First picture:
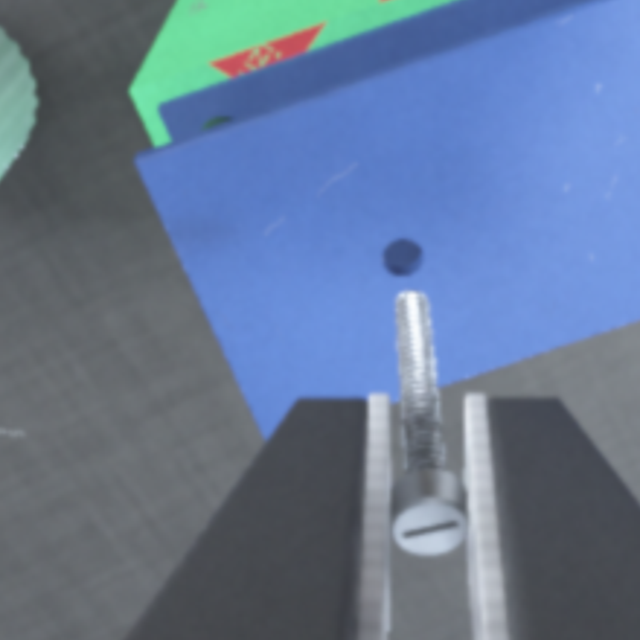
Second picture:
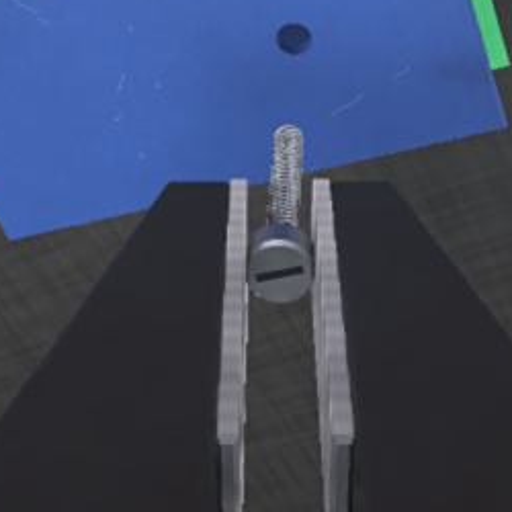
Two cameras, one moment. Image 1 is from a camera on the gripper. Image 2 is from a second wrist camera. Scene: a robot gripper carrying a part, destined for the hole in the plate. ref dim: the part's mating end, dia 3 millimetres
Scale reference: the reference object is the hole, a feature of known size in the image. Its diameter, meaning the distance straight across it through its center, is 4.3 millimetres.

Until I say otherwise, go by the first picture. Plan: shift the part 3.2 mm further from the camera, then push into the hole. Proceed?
No. Tilt the part's rear end 2° to the right and 10° nearer to the camera, pivoting on its tip. Then make that move, and guide it straight in.
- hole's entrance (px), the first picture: (402, 257)
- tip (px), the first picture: (411, 302)
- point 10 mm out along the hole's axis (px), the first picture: (409, 310)
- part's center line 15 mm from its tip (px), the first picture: (422, 435)
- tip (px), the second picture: (288, 137)
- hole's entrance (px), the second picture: (293, 39)
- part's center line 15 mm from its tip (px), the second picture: (283, 216)
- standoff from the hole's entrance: 14.2 mm
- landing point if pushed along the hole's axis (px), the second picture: (294, 63)
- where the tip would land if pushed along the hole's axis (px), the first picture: (401, 228)
